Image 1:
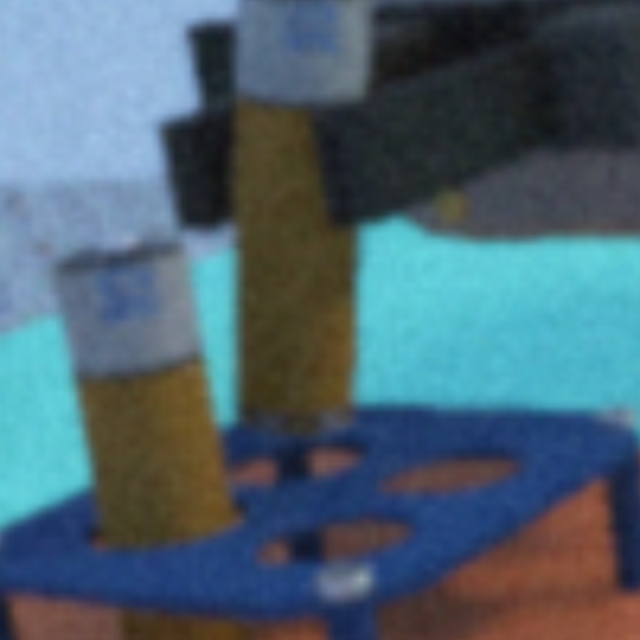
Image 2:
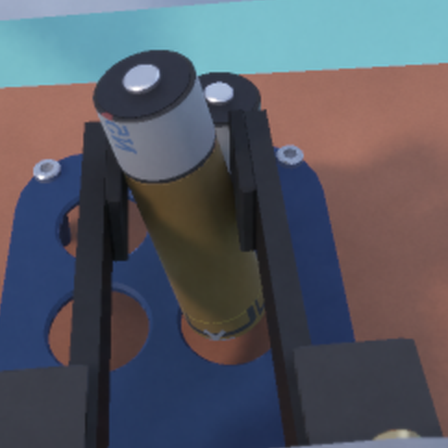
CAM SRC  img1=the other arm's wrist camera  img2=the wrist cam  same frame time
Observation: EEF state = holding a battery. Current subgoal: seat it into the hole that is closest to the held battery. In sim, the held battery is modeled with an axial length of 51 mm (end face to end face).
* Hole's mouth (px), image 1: (290, 459)
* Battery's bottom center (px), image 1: (294, 415)
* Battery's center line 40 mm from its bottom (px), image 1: (301, 76)
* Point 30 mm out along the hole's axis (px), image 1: (250, 208)
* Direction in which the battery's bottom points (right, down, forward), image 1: [-0.06, 0.93, 0.36]
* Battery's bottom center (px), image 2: (226, 303)
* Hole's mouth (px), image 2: (230, 317)
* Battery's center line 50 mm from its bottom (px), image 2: (143, 82)
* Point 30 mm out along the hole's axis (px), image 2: (228, 195)
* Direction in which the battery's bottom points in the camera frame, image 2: [0.23, 0.77, 0.59]
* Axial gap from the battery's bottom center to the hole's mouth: 5.2 mm
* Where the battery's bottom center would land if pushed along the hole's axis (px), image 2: (226, 322)
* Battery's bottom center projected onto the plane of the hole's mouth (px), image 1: (301, 457)
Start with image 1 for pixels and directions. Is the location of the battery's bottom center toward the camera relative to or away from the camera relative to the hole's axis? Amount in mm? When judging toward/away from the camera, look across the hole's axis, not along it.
Away, 0.2 mm
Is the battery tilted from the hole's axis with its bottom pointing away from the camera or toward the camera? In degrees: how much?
Away, 7°
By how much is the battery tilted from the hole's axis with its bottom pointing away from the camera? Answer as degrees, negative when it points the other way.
7
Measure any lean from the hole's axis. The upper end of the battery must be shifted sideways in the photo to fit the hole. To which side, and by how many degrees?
Left, 10°
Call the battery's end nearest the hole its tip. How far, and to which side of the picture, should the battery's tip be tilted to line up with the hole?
10° to the right
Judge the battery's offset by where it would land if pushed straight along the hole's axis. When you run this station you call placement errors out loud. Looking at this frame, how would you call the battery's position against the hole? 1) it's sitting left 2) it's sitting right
2
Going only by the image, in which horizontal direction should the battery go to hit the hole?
Leftward
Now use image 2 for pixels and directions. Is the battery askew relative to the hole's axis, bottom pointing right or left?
Right
